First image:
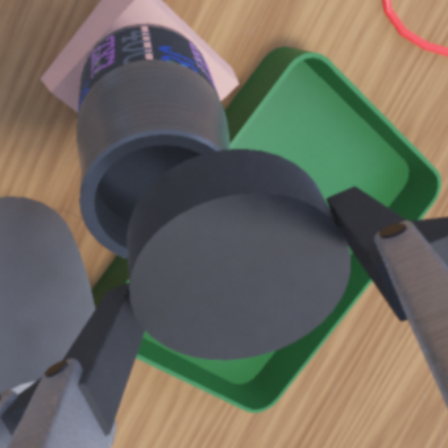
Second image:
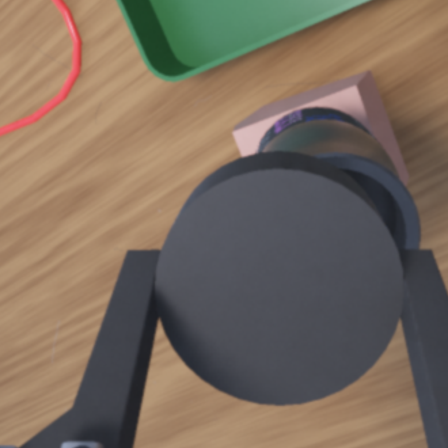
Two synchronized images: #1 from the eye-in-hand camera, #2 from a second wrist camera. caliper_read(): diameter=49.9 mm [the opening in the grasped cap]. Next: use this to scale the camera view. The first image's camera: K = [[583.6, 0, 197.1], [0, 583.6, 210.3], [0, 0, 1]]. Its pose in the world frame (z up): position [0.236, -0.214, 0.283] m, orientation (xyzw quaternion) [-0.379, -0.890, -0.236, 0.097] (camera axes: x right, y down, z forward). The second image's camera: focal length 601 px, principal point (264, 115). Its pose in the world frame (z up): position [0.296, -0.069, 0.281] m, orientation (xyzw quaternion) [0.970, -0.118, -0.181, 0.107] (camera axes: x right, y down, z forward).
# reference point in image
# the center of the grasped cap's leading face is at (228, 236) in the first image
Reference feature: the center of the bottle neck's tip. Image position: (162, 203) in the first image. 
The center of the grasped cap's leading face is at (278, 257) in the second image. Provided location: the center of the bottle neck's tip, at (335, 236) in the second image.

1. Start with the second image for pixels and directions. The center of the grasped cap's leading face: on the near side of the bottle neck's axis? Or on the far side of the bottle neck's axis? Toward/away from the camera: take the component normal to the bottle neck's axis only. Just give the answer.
near side
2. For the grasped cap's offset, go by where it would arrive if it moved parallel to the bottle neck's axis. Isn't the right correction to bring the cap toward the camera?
No
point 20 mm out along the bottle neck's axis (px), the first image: (167, 245)
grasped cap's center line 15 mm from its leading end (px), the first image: (238, 273)
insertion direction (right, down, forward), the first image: [-0.13, -0.58, 0.80]
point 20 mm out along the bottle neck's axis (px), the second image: (343, 263)
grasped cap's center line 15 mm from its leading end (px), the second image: (278, 282)
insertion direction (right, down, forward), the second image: [0.02, -0.14, 0.99]
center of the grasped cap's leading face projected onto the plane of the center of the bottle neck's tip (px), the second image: (278, 227)
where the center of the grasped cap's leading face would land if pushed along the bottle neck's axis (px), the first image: (215, 188)
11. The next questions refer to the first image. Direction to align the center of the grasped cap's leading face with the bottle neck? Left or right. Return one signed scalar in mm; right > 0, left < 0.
-16.6
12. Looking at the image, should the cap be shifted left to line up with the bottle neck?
Yes
